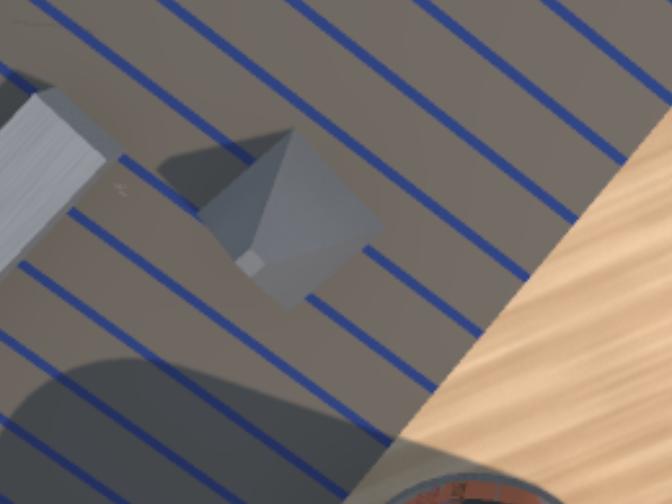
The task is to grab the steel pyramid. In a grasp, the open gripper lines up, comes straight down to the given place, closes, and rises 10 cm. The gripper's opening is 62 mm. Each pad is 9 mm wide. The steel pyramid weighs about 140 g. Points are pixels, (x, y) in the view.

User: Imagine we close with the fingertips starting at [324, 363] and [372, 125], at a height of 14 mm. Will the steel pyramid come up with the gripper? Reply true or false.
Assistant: false
